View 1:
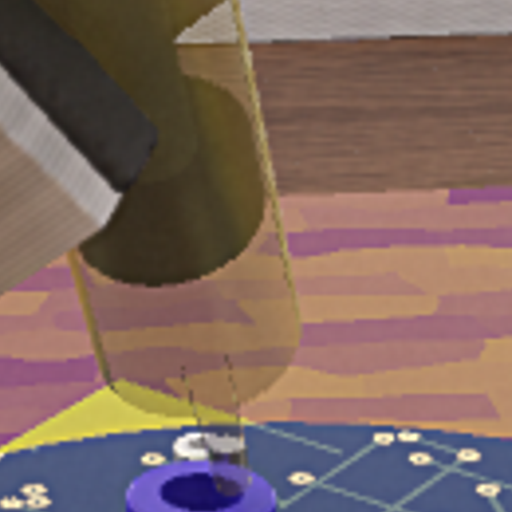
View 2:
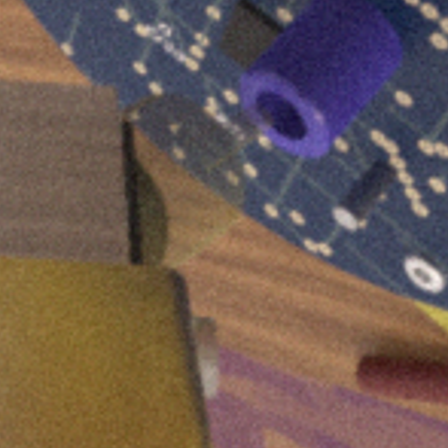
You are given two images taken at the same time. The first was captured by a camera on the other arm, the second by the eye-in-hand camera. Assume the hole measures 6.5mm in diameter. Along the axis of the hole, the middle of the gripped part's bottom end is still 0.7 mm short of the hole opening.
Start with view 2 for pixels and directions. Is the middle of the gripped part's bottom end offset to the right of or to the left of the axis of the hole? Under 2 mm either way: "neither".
neither
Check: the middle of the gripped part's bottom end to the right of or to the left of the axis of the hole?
Left
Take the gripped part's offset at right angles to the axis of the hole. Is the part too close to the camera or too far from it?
Too far
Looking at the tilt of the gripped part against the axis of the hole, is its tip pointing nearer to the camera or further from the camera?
Further
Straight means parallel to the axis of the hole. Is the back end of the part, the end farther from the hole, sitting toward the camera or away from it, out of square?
Toward the camera
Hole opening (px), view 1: (201, 492)
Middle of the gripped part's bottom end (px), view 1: (233, 481)
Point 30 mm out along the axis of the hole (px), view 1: (209, 115)
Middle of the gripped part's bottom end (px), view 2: (260, 117)
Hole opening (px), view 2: (281, 116)
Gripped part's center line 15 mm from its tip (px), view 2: (189, 160)
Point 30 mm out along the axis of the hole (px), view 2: (108, 310)
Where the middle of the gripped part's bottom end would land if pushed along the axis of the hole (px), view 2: (264, 113)
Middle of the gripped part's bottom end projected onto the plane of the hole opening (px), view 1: (232, 490)
